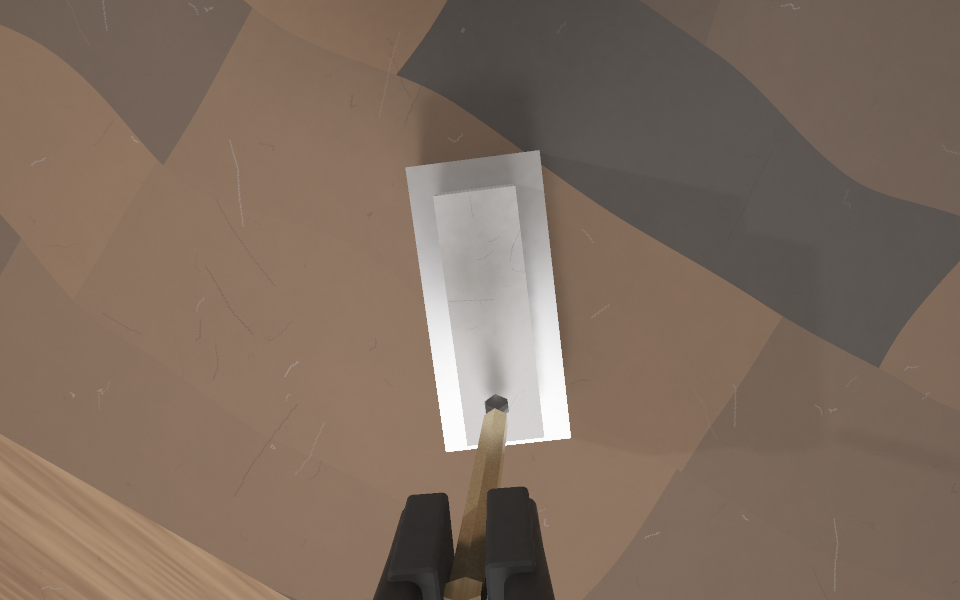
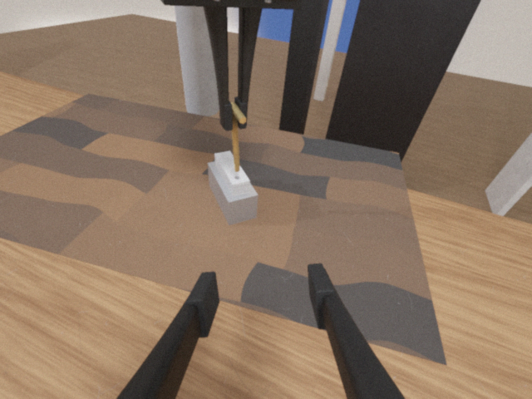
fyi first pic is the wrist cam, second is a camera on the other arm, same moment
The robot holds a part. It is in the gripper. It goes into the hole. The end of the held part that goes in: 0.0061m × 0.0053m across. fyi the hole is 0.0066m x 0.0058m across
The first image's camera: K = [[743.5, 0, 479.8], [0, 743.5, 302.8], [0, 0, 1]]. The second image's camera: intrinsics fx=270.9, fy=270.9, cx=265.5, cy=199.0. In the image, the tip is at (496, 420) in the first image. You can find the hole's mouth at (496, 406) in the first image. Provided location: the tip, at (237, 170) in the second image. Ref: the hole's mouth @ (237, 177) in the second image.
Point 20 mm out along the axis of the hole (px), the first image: (496, 436)
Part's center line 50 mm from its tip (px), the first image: (477, 531)
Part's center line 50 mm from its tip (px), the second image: (234, 128)
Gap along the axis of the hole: 9 mm
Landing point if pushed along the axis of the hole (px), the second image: (237, 177)
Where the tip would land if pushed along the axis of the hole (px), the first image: (496, 406)

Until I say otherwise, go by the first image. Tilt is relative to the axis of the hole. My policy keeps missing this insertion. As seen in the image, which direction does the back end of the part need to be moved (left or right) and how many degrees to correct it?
Right, 4 degrees

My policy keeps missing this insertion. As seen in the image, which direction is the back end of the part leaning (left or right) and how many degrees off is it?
Left, 4 degrees

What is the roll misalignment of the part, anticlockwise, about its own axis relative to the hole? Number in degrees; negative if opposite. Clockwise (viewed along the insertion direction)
-2

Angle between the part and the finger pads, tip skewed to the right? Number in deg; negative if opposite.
4

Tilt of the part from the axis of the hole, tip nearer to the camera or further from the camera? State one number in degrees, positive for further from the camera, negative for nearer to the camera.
-2

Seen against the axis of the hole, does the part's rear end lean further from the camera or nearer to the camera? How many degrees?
Further, 2°

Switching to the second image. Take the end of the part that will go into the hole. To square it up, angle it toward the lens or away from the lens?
Toward the lens

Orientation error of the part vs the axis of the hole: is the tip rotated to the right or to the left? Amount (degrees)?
Right, 3°

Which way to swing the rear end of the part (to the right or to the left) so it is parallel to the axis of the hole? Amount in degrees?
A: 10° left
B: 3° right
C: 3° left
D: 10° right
B
